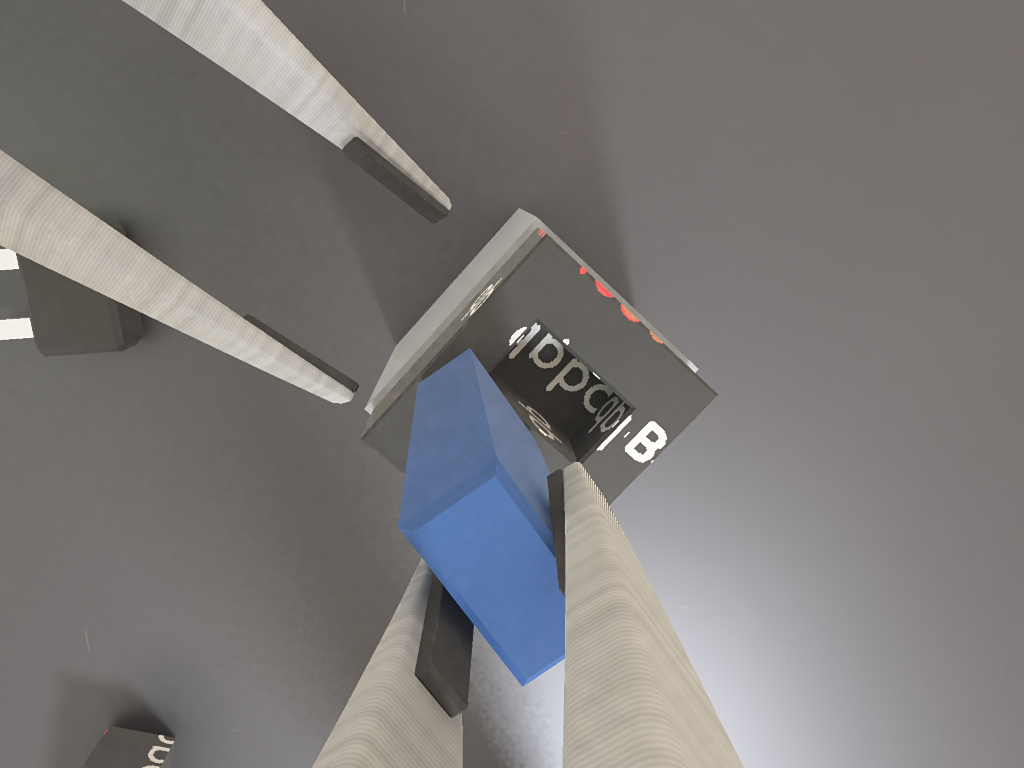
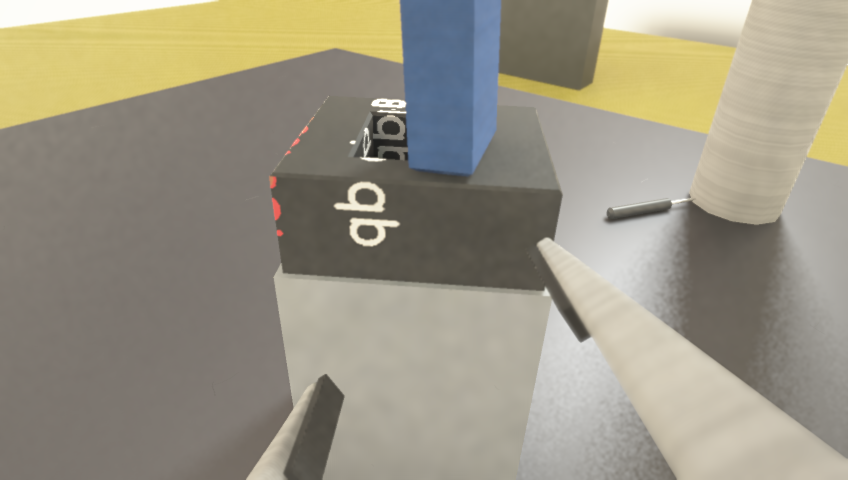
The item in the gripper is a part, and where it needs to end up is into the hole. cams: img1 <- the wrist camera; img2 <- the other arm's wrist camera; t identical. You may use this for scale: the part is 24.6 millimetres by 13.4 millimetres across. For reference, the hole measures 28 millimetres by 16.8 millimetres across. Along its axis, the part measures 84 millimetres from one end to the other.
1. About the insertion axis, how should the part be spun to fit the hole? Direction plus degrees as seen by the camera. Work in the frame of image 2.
CCW 13°
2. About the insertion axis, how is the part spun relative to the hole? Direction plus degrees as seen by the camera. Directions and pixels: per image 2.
CW 13°
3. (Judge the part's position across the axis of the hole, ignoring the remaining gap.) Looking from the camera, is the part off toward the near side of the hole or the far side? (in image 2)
Near side
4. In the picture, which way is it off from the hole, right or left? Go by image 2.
right
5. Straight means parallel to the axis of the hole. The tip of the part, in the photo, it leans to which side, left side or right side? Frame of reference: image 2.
right
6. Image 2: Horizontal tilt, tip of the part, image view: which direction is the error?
Right
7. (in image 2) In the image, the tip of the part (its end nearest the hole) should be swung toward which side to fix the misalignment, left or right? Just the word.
left
